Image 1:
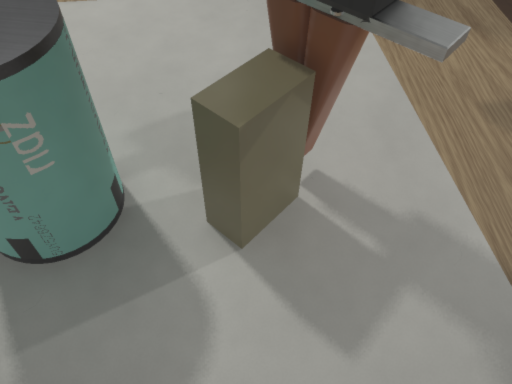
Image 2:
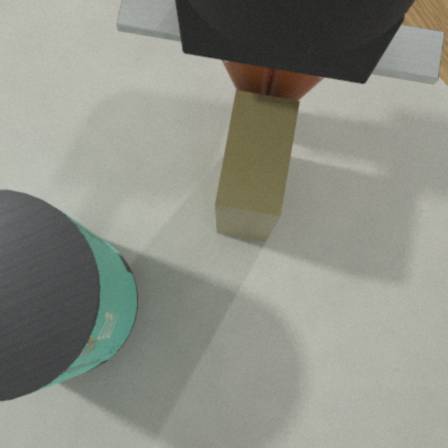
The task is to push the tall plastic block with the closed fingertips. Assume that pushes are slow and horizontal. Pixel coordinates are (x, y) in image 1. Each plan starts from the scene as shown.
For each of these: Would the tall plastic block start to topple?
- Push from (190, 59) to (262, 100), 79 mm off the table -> Yes.
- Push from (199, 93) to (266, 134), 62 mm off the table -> Yes.
